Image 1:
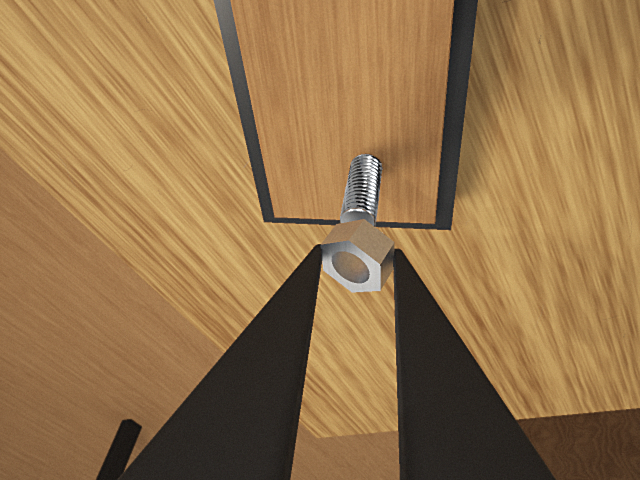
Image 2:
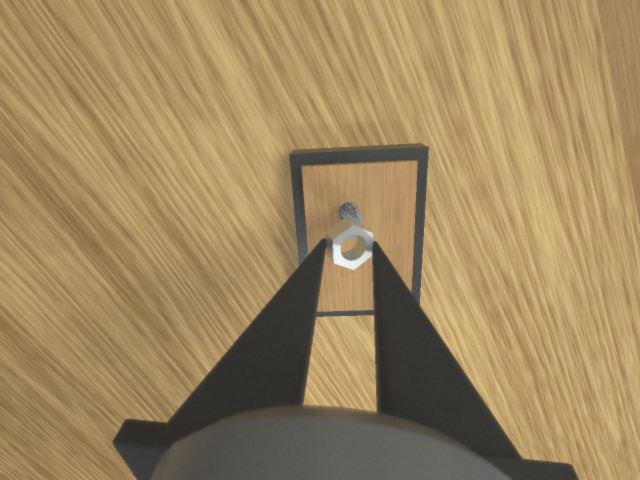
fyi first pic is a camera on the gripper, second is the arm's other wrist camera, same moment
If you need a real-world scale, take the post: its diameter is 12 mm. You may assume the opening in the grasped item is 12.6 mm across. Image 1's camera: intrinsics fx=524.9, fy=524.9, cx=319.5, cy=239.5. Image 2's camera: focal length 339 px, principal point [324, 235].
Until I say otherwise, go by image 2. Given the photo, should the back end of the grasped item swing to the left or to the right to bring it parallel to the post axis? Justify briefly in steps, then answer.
Leading end at [344, 239]
10 mm back along its center line: [353, 247]
If it were straight, that would be at [345, 248]
The difference has a component of 7.7 px to the right
At about 2.23 px/mm, that's 7.7 / 2.23 = 3.5 mm
Its back end leans asin(3.5 / 10) = 20° that way, so its leading end points to the left
Answer: Left
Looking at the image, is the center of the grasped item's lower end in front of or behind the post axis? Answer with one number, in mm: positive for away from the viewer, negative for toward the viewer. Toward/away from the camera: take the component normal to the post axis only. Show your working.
Image 2: leading end at [344, 239], post at [351, 229]
Image 1: leading end at [365, 245], post at [357, 223]
Let g be the gap along the axis, d the offset away from image 2's camera, and s the offset to the right in image 2
s ≈ -3.8 mm
In image 2 it looks 4.5 mm out along the axis: 0.35 g + 0.93 d + 0.03 s = 4.5
In image 1 it looks 6.4 mm out along the axis: 0.69 g - 0.71 d + 0.16 s = 6.4
Solving: g = 11.0 mm, d = 0.8 mm
Answer: 0.8
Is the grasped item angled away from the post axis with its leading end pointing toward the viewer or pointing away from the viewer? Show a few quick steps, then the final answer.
Leading end at [344, 239]
10 mm back along its center line: [353, 247]
If it were straight, that would be at [345, 248]
The difference has a component of 1.0 px away from the viewer
At about 2.04 px/mm, that's 1.0 / 2.04 = 0.5 mm
Its back end leans asin(0.5 / 10) = 3° that way, so its leading end points toward the viewer
Answer: Toward
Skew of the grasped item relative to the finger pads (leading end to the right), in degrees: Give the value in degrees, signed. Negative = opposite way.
-24
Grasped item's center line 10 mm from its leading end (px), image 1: [350, 267]
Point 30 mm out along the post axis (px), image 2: [355, 254]
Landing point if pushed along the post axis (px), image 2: [344, 231]
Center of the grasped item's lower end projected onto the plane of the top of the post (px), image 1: [368, 221]
